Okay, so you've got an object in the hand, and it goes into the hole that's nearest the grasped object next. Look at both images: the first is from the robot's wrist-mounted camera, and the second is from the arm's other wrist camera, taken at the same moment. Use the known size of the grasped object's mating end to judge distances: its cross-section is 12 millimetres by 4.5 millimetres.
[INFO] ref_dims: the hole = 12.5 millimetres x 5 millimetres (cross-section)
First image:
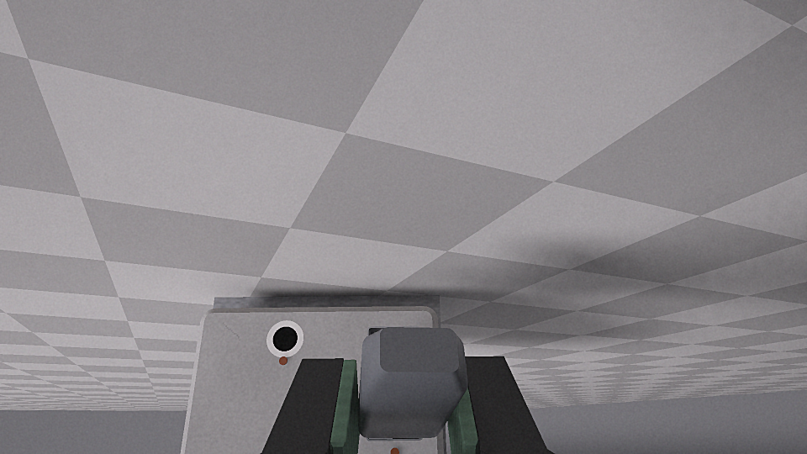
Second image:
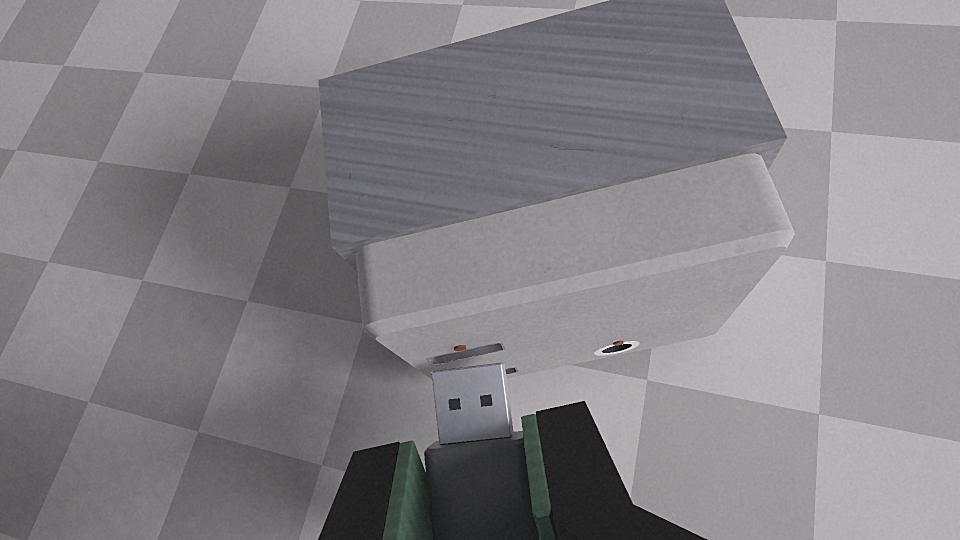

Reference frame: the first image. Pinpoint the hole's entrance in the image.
[394, 427]
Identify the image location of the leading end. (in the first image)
[394, 427]
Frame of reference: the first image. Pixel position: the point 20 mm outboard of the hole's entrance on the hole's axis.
[394, 426]
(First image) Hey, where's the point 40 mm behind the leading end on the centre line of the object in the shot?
[414, 362]
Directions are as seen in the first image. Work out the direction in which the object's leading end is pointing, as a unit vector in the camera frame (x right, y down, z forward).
[-0.09, 0.59, 0.80]
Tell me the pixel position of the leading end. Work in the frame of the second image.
[468, 366]
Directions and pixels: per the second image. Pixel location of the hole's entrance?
[466, 353]
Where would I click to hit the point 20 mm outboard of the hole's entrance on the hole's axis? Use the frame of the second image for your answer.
[486, 476]
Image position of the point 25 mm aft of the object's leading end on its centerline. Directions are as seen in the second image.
[487, 521]
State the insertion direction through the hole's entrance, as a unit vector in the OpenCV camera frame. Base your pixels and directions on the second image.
[-0.17, -0.91, 0.38]
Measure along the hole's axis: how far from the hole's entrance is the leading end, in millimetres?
2.3 mm
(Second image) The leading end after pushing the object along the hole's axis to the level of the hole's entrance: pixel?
[466, 353]
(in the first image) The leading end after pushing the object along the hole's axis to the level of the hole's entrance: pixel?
[394, 427]
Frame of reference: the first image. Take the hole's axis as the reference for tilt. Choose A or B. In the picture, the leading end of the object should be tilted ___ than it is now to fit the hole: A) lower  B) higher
B
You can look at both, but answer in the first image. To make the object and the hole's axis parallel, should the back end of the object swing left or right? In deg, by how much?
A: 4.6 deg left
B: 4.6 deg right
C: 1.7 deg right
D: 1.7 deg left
A
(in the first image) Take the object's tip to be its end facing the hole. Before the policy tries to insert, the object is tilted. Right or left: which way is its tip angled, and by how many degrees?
Left, 4.6 degrees
